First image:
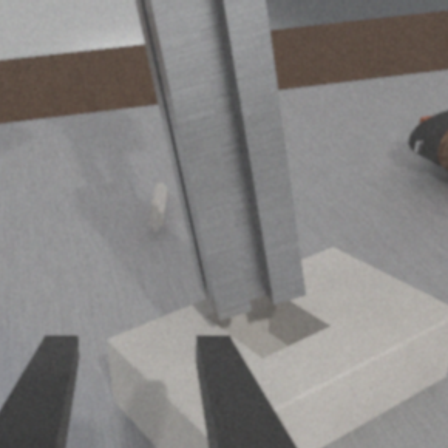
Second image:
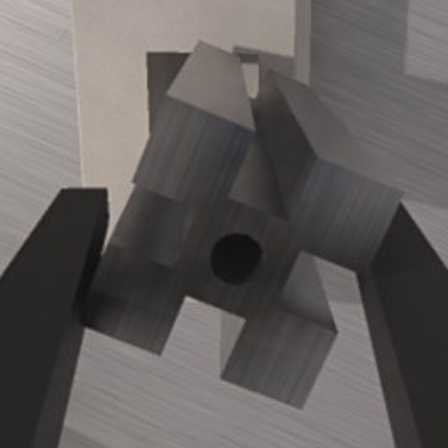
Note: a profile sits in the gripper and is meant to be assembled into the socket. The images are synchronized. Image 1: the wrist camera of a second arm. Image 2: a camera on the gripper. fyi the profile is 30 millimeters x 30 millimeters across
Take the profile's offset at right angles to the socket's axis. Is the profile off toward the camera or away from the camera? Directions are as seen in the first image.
away from the camera

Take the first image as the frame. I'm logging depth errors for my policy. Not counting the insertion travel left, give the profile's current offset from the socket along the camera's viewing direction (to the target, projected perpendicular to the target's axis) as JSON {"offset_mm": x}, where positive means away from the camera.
{"offset_mm": 7}

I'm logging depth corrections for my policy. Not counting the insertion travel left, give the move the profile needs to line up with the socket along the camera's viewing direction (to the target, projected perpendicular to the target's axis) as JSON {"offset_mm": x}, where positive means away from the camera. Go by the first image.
{"offset_mm": -7}

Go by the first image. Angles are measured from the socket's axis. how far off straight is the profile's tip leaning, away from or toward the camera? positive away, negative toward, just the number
-6°

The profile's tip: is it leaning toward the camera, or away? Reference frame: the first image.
toward

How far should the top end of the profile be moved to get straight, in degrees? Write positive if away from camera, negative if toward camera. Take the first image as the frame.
-6°

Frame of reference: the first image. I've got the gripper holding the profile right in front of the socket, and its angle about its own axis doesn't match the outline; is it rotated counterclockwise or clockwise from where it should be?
It's rotated 22° clockwise from where it should be.

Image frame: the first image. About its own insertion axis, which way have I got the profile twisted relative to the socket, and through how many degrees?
Clockwise, through 22 degrees.

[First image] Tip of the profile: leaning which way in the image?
Right

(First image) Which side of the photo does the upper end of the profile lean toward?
The left.

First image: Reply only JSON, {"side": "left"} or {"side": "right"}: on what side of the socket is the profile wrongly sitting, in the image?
{"side": "left"}

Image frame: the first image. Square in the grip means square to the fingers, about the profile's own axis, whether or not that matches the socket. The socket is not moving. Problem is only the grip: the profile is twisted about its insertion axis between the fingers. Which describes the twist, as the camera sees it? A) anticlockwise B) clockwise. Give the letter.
B
